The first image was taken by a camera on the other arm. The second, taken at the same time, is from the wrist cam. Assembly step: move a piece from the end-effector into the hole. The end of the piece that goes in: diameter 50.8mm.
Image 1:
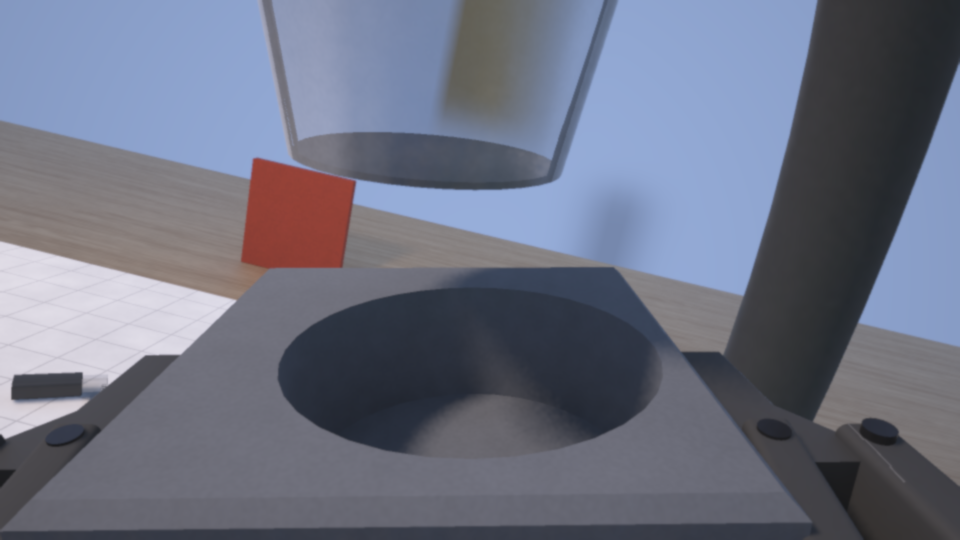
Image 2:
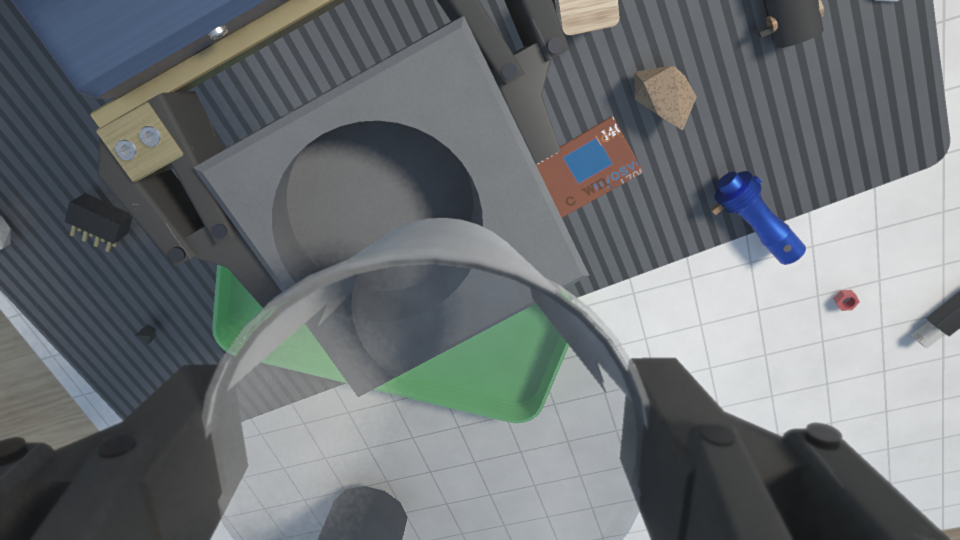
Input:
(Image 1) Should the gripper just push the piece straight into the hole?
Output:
Not yet. Swing the piece's back end 5 degrees left and 3 degrees away from the camera, pivoting on its leading end. Shift the piece 7.2 mm right and 21.2 mm toward the camera. Then slide it straight in.
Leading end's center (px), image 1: [428, 158]
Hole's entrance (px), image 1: [471, 348]
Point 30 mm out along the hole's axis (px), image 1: [470, 173]
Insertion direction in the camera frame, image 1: [0.00, 0.95, 0.30]
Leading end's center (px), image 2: [442, 308]
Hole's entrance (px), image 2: [379, 227]
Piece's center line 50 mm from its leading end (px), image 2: [434, 412]
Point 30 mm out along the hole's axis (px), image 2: [376, 259]
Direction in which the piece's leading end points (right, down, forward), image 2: [-0.03, -0.35, 0.94]
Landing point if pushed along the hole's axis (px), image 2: [435, 270]
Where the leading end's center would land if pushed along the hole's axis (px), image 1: [431, 305]
